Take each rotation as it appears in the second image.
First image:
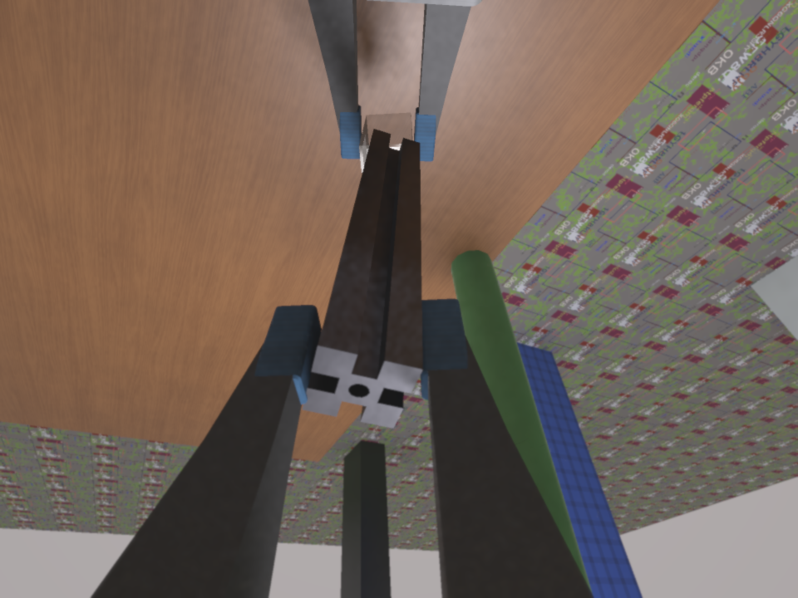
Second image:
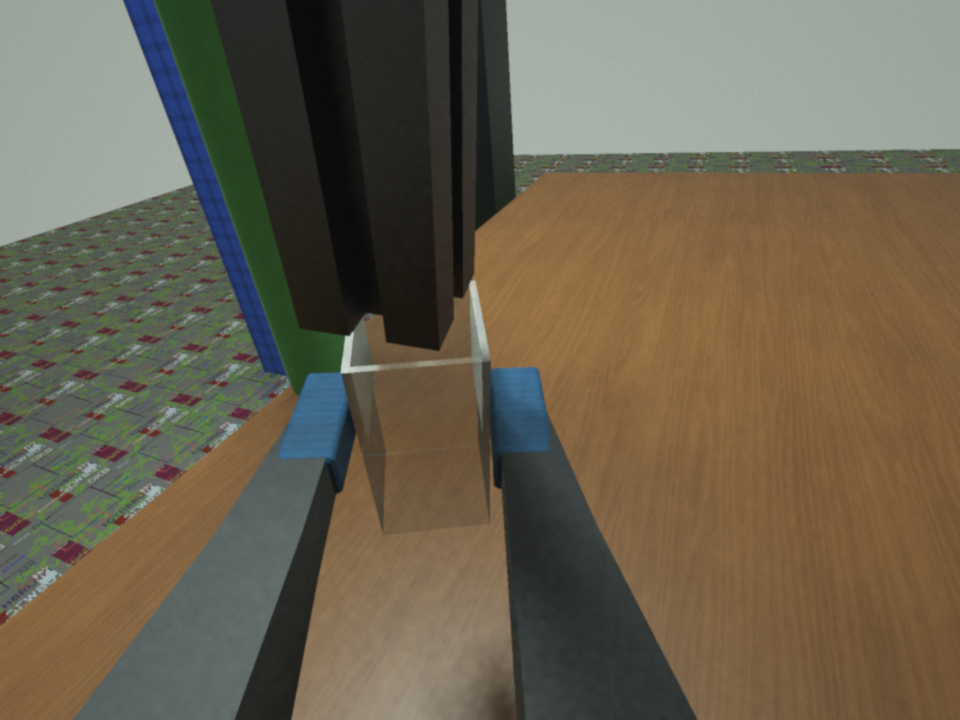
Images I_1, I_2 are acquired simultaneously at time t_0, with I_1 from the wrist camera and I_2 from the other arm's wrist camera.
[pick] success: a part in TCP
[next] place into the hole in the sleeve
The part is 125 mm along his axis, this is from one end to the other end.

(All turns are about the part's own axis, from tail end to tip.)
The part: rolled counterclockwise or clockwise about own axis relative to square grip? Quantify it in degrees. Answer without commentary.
clockwise, 19°
